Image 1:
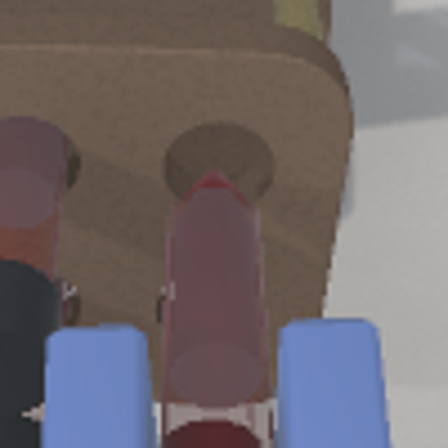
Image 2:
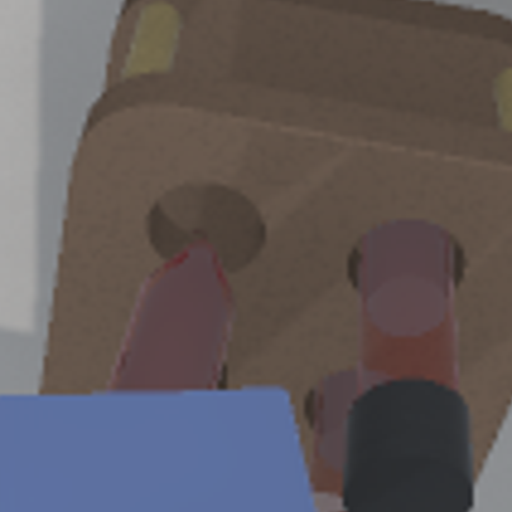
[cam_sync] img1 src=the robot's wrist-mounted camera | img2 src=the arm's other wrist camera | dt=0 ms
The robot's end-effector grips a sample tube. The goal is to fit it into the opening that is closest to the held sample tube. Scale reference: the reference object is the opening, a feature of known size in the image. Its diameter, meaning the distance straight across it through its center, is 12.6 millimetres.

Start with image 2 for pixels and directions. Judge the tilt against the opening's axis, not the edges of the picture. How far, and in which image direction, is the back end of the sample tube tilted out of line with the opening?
4° to the left
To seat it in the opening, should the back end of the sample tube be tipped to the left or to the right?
right
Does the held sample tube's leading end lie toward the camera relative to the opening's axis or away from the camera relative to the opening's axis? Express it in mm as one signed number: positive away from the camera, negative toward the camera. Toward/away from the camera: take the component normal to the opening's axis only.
0.7
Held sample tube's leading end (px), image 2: (202, 248)
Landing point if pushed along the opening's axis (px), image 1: (212, 168)
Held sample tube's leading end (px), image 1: (213, 180)
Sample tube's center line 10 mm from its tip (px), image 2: (184, 311)
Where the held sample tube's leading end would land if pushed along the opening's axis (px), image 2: (205, 235)
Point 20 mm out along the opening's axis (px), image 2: (183, 360)
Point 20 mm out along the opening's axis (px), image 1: (223, 288)
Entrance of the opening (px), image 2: (205, 230)
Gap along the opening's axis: 2.2 mm
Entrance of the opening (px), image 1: (219, 168)
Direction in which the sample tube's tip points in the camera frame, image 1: [-0.08, -0.69, 0.72]
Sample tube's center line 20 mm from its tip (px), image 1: (214, 292)
